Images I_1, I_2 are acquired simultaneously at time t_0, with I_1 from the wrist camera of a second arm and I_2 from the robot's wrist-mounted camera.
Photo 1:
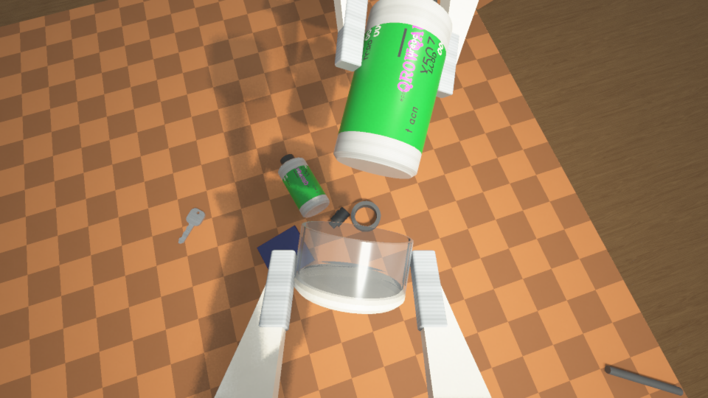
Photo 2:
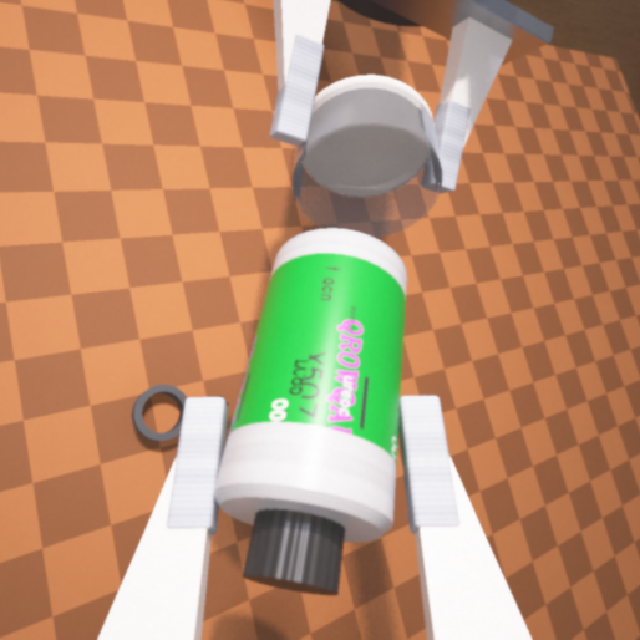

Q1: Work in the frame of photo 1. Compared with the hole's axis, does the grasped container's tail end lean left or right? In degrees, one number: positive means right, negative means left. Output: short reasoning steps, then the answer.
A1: Leading end at [373, 168]
50 mm back along its center line: [399, 64]
If it were straight, that would be at [389, 58]
The difference has a component of 11.1 px right
At about 2.2 px/mm, that's 11.1 / 2.2 = 5.0 mm
Its tail end leans asin(5.0 / 50) = 6° that way, so its leading end points left
=> 6

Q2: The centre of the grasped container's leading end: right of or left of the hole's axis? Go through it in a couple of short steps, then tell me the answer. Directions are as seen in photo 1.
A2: Leading end at [373, 168], hole at [357, 230]
Gap along the axis ≈ 27.7 mm
Pushed straight in, it lands at [364, 228]
Its miss has a component of 6.8 px right
Scale that way ≈ 2.27 px/mm
Offset = 6.8 / 2.27 = 3.0 mm
=> Right

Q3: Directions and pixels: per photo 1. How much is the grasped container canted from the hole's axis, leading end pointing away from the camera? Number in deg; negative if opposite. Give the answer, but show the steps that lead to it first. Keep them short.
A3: Leading end at [373, 168]
50 mm back along its center line: [399, 64]
If it were straight, that would be at [389, 58]
The difference has a component of 3.0 px away from the camera
At about 1.03 px/mm, that's 3.0 / 1.03 = 2.9 mm
Its tail end leans asin(2.9 / 50) = 3° that way, so its leading end points towards the camera
=> -3

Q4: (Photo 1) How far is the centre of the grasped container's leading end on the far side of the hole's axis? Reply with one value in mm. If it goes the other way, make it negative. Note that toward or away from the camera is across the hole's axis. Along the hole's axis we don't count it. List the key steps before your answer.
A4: Photo 1: leading end at [373, 168], hole at [357, 230]
Photo 2: leading end at [340, 270], hole at [366, 188]
Let g be the gap along the axis, d the offset away from photo 1's camera, and s the offset to the right in photo 1
s ≈ 3.0 mm
In photo 1 it looks 28.9 mm out along the axis: 0.99 g + 0.13 d = 28.9
In photo 2 it looks -8.4 mm across the axis (right is positive): -0.58 d - 0.82 s = -8.4
Solving: g = 27.8 mm, d = 10.2 mm
=> 10.2
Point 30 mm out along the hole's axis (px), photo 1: [367, 160]
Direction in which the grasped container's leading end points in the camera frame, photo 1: [-0.25, 0.97, -0.03]
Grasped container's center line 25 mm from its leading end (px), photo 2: [329, 342]
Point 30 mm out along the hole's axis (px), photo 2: [368, 260]
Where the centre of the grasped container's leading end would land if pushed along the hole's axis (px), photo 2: [341, 205]

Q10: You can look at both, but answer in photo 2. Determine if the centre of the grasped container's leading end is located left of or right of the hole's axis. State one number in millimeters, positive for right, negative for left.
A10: -8.2

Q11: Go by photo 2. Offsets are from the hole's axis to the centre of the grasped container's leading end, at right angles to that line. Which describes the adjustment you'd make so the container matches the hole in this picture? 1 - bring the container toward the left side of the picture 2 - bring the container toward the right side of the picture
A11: 2
